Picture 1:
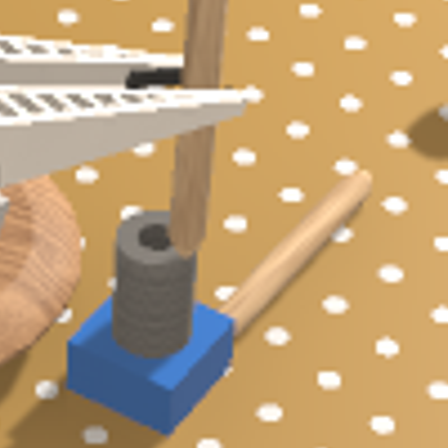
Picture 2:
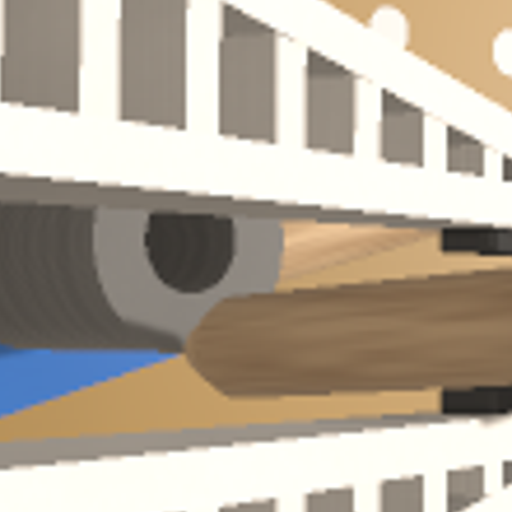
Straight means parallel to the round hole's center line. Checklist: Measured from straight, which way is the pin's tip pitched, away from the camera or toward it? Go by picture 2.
The tip is pitched 4.7° toward the camera.

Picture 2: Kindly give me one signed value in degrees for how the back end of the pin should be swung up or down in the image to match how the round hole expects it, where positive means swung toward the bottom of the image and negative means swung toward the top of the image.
+3.1°

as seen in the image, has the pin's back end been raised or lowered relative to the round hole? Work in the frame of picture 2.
it's been raised.

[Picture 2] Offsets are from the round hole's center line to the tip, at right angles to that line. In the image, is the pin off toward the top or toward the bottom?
Bottom
